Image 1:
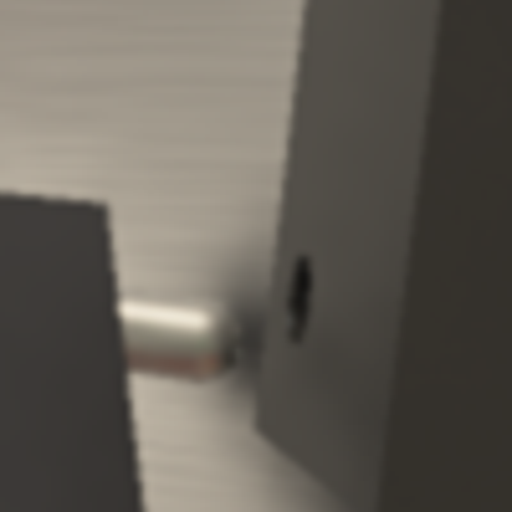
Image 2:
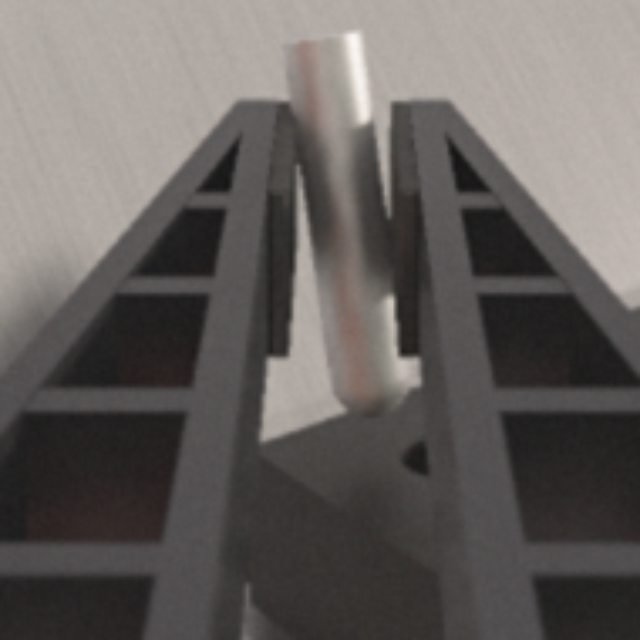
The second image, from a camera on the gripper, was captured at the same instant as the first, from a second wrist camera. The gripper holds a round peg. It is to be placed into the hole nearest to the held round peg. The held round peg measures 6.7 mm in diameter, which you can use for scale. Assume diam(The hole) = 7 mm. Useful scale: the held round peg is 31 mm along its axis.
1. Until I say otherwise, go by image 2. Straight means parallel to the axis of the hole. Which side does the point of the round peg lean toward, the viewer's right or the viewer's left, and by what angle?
The viewer's right, 9°
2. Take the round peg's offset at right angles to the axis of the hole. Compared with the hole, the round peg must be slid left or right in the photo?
Right
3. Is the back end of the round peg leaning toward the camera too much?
No
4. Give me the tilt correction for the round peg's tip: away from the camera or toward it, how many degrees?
Away from the camera, 13°
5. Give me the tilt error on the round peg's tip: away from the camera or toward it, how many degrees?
Toward the camera, 13°
